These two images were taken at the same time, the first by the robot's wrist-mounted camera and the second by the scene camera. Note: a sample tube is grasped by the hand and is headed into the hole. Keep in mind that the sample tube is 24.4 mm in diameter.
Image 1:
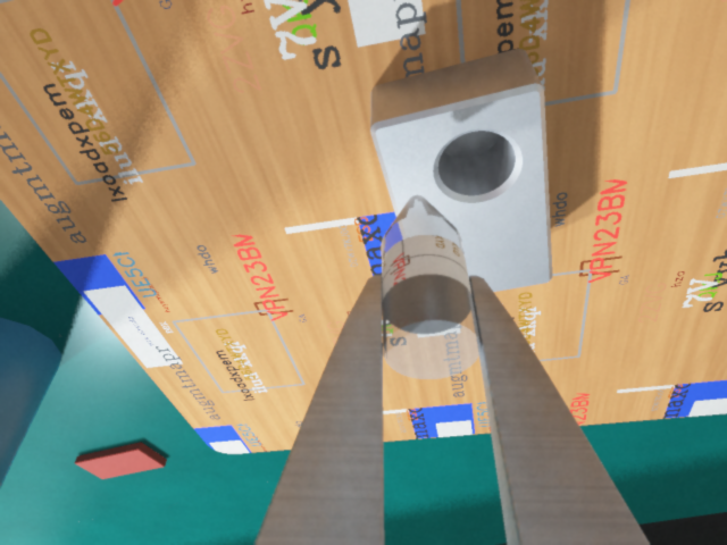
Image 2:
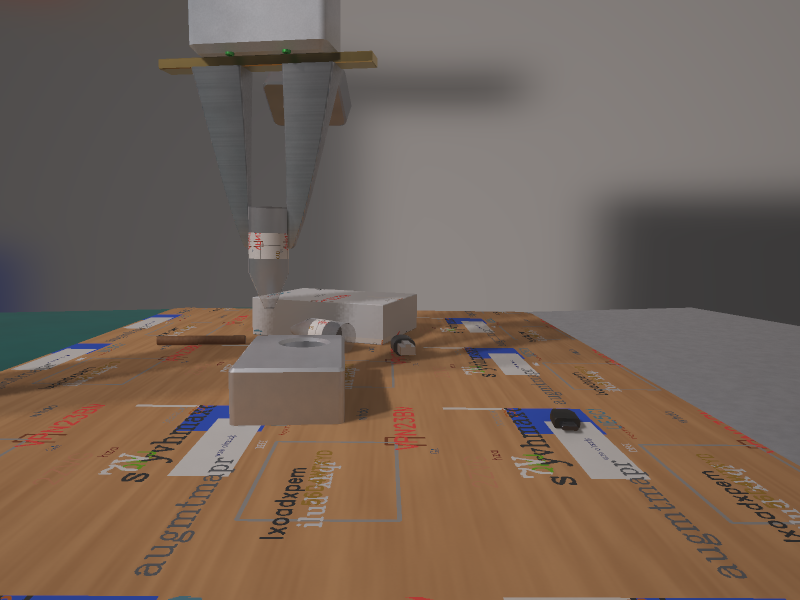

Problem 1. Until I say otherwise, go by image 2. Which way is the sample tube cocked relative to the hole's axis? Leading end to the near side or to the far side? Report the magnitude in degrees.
0 degrees
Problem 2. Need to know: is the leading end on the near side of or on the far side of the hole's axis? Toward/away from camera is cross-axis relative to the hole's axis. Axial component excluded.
far side
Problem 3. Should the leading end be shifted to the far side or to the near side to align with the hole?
near side
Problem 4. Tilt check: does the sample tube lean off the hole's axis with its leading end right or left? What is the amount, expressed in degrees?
0 degrees
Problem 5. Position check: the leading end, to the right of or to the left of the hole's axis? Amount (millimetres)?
21.3 mm left
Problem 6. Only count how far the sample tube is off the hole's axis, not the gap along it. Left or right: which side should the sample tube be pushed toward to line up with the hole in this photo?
right
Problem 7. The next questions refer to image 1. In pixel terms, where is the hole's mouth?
x=477, y=167
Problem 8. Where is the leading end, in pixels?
x=416, y=202
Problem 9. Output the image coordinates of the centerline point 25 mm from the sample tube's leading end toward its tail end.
x=421, y=253
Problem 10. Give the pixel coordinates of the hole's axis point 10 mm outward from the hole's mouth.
x=481, y=184
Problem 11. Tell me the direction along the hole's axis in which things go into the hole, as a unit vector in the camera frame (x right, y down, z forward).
[0.02, -0.71, 0.71]
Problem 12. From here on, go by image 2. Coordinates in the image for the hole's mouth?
x=304, y=342
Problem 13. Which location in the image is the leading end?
x=269, y=308
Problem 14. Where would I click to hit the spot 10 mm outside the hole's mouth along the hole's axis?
x=304, y=326
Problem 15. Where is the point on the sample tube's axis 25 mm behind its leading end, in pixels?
x=269, y=267
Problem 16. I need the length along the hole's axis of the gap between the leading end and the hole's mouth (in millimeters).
20.4
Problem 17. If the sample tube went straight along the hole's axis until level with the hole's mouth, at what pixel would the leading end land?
x=269, y=340
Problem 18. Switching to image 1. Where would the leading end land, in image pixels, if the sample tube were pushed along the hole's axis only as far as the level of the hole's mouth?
x=413, y=167
